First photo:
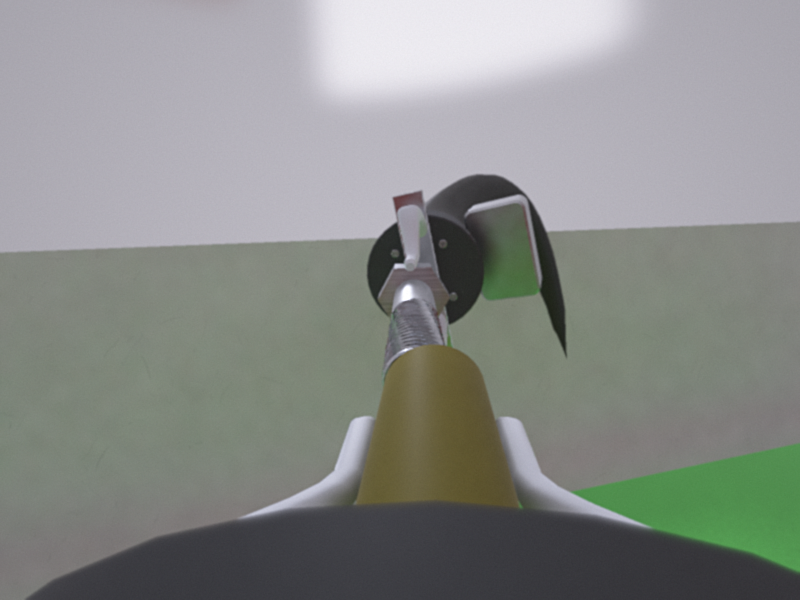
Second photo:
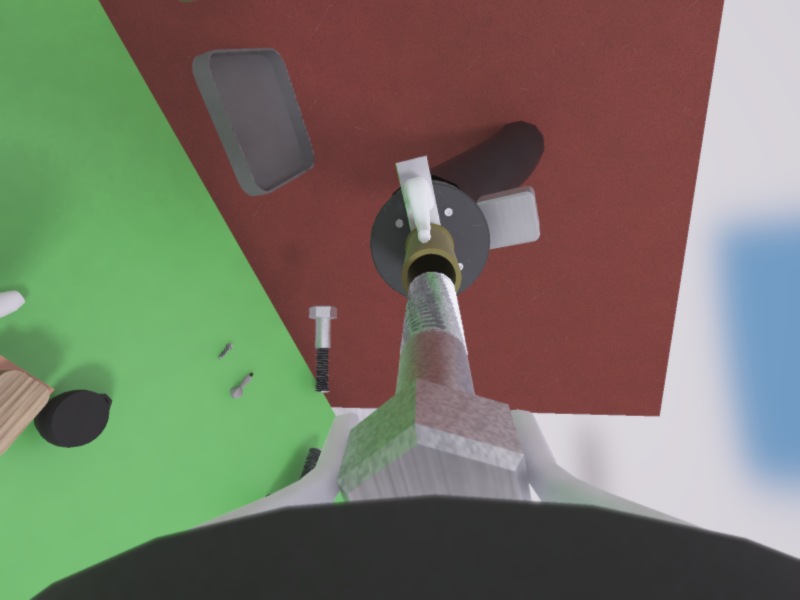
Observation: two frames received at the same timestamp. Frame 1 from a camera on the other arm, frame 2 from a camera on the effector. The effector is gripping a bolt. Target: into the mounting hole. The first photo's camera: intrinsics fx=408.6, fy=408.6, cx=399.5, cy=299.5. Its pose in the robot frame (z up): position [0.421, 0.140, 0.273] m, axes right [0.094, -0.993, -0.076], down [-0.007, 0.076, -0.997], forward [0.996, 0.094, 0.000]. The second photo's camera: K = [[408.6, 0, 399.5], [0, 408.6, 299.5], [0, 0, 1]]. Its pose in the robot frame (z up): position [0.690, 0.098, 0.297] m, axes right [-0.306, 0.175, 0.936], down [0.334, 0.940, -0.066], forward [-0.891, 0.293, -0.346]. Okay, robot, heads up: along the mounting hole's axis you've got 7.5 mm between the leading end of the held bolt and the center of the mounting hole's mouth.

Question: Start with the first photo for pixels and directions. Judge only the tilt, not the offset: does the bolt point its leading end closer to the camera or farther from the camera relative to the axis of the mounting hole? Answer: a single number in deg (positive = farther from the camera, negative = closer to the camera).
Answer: -1

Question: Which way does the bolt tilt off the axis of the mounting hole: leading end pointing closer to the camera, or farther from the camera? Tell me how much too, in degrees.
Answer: closer, 1 degree

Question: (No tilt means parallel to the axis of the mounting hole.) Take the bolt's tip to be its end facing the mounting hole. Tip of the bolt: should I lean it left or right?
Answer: Left.

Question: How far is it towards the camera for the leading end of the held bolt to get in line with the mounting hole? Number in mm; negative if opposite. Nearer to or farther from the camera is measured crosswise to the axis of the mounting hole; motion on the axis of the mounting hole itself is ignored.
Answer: 1.2

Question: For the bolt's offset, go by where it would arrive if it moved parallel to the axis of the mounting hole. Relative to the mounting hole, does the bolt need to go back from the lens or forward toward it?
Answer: Forward toward the lens, 1.2 mm.
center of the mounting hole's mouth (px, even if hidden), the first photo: [434, 391]
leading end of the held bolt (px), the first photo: [417, 382]
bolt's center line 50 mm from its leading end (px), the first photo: [414, 326]
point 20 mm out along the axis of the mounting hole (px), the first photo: [433, 360]
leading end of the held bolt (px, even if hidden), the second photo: [431, 293]
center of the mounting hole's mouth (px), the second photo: [431, 277]
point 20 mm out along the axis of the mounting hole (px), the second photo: [432, 291]
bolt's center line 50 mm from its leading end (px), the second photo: [433, 349]
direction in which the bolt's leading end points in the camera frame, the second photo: [0.06, -0.35, 0.93]
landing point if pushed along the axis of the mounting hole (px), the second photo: [431, 288]
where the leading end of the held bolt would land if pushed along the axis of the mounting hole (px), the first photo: [416, 395]

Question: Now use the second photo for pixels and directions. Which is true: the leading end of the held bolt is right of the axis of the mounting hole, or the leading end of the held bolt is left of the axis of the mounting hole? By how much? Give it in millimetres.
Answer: left, 0.3 mm
